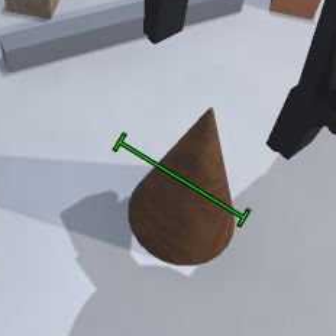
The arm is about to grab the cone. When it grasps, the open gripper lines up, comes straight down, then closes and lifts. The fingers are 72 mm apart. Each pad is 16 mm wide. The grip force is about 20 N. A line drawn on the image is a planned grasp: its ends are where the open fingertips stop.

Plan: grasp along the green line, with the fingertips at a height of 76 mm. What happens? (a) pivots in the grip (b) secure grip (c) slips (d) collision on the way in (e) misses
e
